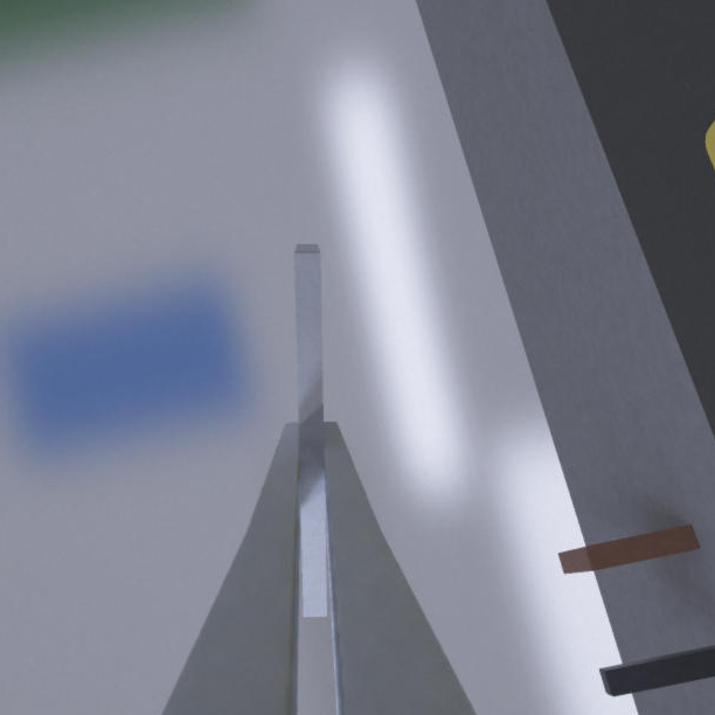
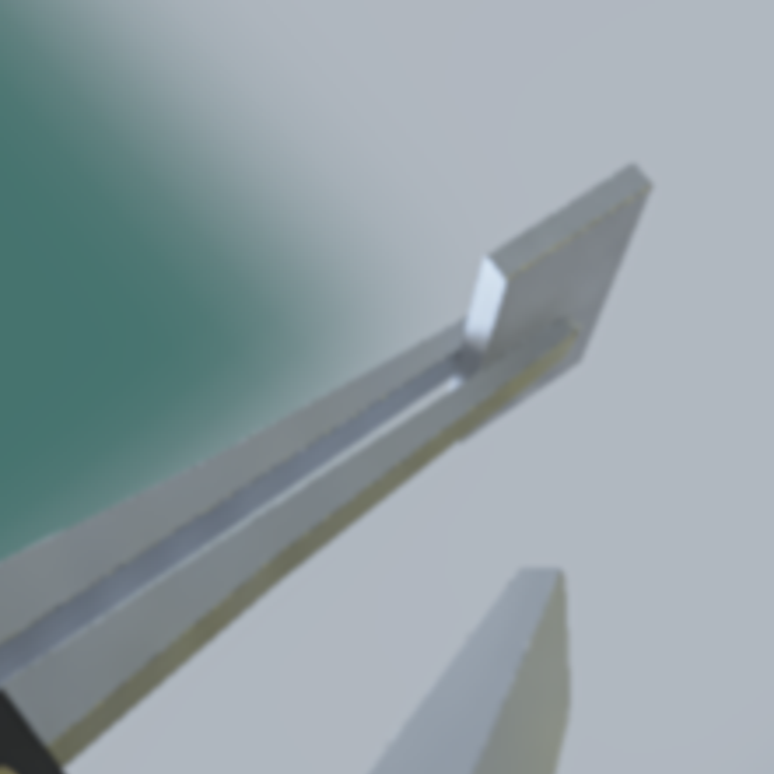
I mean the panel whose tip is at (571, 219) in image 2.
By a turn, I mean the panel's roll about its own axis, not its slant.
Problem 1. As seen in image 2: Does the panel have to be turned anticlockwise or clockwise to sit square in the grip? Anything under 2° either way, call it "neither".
neither
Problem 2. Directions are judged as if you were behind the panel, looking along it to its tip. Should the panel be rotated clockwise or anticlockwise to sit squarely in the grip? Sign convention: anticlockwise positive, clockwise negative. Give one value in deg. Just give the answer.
0.0
